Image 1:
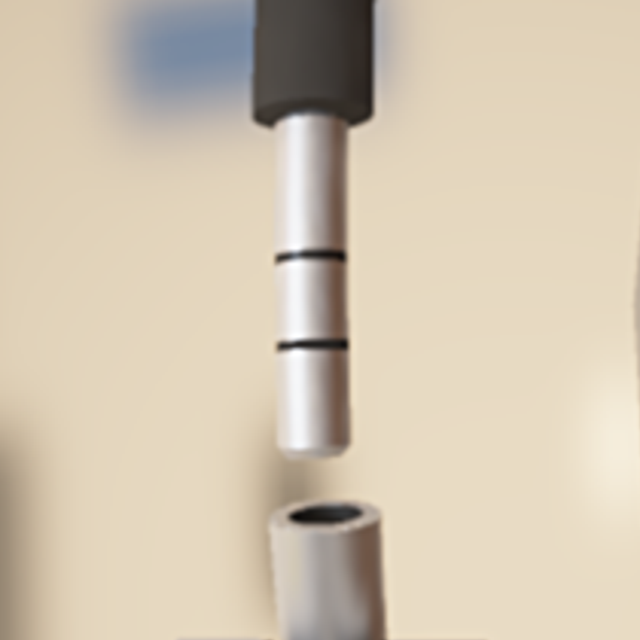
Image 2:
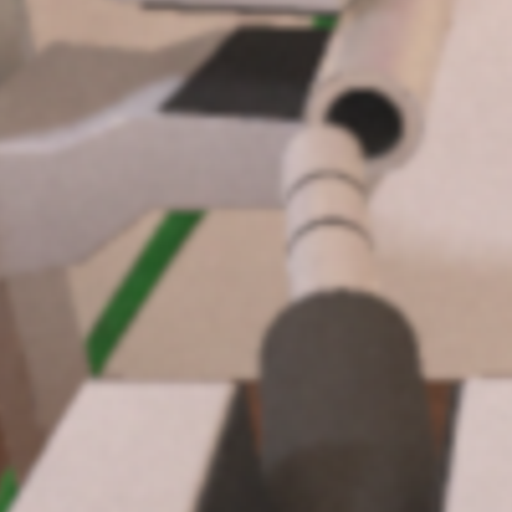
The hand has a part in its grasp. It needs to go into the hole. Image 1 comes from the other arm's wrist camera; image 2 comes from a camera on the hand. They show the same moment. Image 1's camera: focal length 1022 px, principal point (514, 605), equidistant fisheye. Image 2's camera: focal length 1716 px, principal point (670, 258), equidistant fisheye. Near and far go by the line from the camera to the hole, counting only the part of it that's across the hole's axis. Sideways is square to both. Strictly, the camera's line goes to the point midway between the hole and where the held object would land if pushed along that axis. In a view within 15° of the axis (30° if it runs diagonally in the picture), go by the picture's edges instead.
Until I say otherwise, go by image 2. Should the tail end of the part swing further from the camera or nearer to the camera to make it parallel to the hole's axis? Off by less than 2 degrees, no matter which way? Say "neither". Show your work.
Tip at (322, 156)
30 mm back along its center line: (339, 357)
If it were straight, that would be at (251, 368)
The difference has a component of 31.8 px nearer to the camera
At about 12.13 px/mm, that's 31.8 / 12.13 = 2.6 mm
Its tail end leans asin(2.6 / 30) = 5° that way, so its tip points further from the camera
=> further
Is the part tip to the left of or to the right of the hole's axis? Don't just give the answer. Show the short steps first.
Tip at (322, 156), hole at (364, 123)
Gap along the axis ≈ 5.9 mm
Pushed straight in, it lands at (334, 123)
Its miss has a component of 28.6 px to the left
Scale that way ≈ 11.83 px/mm
Offset = 28.6 / 11.83 = 2.4 mm
=> left
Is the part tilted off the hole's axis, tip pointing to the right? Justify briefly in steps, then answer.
Tip at (322, 156)
30 mm back along its center line: (339, 357)
If it were straight, that would be at (251, 368)
The difference has a component of 80.8 px to the right
At about 15.03 px/mm, that's 80.8 / 15.03 = 5.4 mm
Its tail end leans asin(5.4 / 30) = 10° that way, so its tip points to the left
=> no
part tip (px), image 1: (315, 457)
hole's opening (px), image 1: (325, 514)
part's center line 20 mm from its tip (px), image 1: (311, 226)
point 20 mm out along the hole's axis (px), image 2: (326, 245)
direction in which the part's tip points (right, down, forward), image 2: [-0.21, -0.49, 0.84]
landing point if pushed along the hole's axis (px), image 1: (319, 523)
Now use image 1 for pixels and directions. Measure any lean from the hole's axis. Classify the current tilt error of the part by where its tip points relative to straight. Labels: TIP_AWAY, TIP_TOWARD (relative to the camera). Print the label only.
TIP_TOWARD
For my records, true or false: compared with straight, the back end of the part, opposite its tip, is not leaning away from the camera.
False
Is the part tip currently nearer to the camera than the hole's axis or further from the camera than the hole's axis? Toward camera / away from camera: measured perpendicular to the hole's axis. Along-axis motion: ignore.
nearer
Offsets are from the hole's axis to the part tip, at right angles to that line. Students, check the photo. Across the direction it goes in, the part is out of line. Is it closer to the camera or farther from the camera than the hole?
Closer
